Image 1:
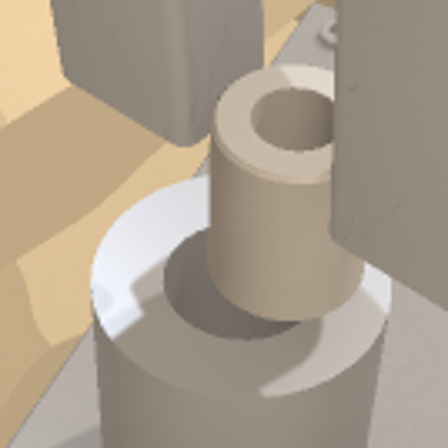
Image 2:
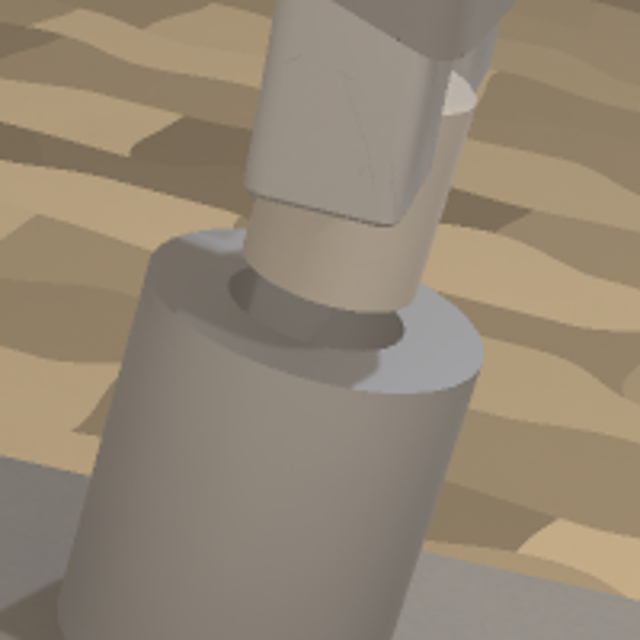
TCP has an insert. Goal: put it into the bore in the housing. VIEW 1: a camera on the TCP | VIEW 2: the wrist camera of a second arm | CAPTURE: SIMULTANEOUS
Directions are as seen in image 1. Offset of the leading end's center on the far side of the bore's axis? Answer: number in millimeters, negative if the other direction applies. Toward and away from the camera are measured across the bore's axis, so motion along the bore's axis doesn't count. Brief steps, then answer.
Image 1: leading end at (286,261), bore at (242,279)
Image 2: leading end at (329,270), bore at (316,306)
Let g be the gap along the axis, d the offset away from image 1's camera, and s the offset to the right in image 1
s ≈ 3.5 mm
In image 1 it looks 1.6 mm out along the axis: 0.67 g + 0.74 d - 0.02 s = 1.6
In image 2 it looks 0.1 mm across the axis (right is positive): 0.86 d + 0.51 s = 0.1
Solving: g = 4.7 mm, d = -2.0 mm
=> -2.0
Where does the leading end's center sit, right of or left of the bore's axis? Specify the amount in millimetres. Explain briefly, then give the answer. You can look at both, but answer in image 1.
Leading end at (286,261), bore at (242,279)
Gap along the axis ≈ 4.6 mm
Pushed straight in, it lands at (283,299)
Its miss has a component of 42.4 px right
Scale that way ≈ 12.18 px/mm
Offset = 42.4 / 12.18 = 3.5 mm
=> Right, 3.5 mm
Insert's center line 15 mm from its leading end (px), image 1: (297,119)
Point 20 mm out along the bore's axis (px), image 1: (250,94)
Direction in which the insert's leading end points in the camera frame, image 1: [-0.06, 0.61, 0.79]
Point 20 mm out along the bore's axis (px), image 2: (393,48)
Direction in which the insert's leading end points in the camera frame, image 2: [-0.25, 0.90, 0.37]
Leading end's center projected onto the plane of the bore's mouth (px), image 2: (311,328)
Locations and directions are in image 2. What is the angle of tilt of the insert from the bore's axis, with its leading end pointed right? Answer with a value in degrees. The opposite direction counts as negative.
0
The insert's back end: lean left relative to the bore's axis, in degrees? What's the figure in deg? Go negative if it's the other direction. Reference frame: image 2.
0
